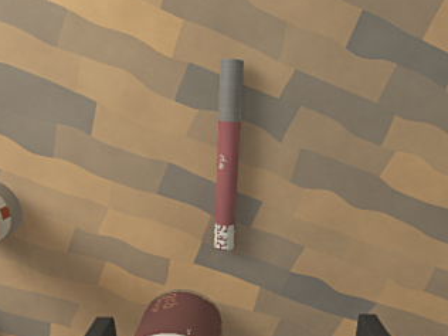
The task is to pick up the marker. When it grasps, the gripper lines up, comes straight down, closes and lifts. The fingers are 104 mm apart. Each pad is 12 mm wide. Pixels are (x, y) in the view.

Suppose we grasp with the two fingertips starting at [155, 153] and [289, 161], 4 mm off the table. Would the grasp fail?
No.
